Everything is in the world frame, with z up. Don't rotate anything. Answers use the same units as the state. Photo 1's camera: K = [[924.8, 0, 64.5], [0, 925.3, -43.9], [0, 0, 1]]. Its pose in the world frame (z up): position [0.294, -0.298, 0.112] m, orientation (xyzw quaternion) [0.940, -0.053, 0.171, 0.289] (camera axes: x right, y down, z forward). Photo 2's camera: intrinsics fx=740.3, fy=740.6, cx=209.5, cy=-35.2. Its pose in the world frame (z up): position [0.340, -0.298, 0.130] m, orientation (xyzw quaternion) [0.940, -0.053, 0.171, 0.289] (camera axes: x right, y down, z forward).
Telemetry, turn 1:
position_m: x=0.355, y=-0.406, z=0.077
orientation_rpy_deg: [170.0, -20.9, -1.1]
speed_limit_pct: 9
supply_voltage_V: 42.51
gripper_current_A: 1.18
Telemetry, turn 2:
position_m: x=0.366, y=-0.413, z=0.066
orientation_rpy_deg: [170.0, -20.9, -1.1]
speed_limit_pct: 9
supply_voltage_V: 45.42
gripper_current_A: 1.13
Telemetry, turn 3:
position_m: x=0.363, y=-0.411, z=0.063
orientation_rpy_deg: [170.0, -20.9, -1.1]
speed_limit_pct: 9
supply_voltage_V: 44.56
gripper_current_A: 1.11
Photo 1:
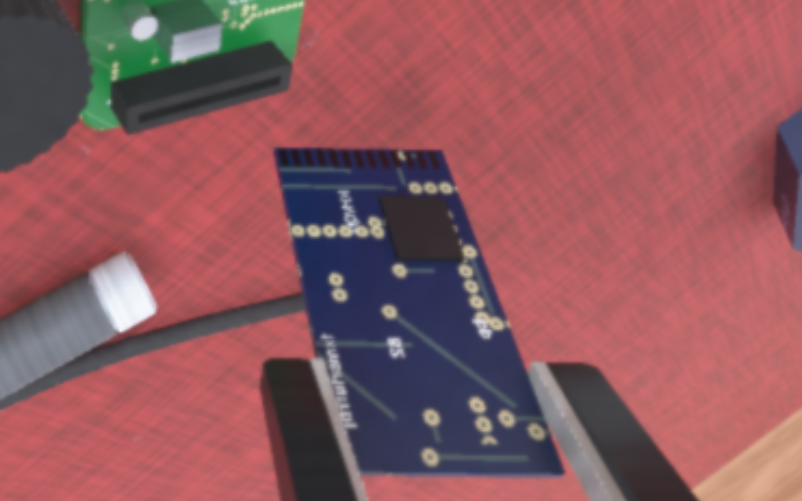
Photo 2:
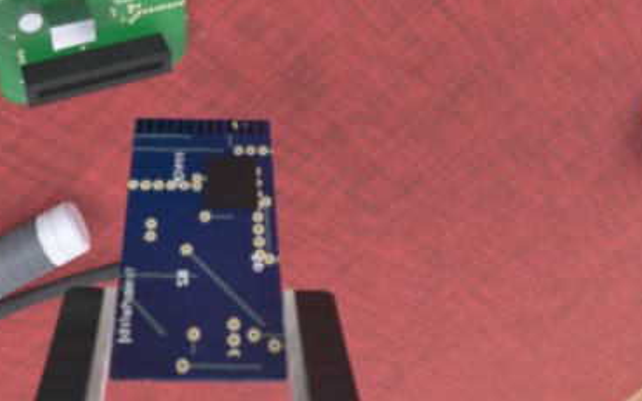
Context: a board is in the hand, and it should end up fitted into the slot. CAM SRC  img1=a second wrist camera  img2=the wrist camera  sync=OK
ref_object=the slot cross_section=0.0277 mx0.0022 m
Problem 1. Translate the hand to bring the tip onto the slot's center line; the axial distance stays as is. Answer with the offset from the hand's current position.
x=-0.016, y=0.000, z=0.000
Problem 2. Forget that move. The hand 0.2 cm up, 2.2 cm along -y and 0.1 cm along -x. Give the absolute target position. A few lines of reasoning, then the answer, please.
Now at x=0.363, y=-0.411, z=0.063
Move by x=-0.001, y=-0.022, z=0.002
x: 0.363 - 0.001 = 0.362
y: -0.411 - 0.022 = -0.433
z: 0.063 + 0.002 = 0.065
Answer: x=0.362, y=-0.433, z=0.065
